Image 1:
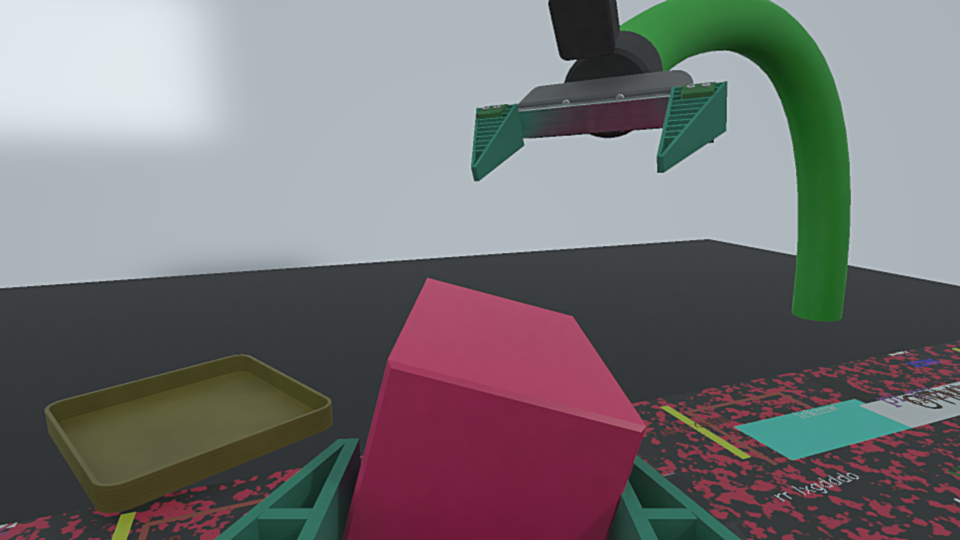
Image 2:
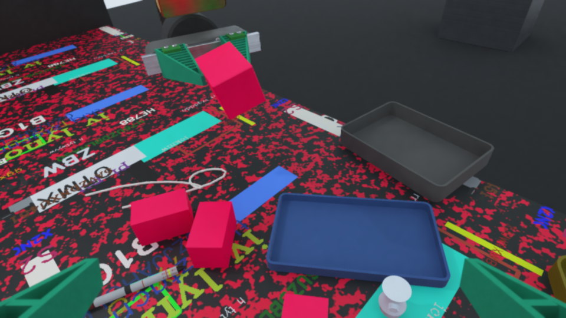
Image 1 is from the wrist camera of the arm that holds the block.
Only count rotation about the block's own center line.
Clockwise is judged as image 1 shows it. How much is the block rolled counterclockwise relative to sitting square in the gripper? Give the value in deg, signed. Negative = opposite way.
-15
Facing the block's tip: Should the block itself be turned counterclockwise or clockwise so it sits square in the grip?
clockwise
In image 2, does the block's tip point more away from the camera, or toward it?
toward
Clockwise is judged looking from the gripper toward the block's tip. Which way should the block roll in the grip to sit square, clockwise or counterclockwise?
counterclockwise
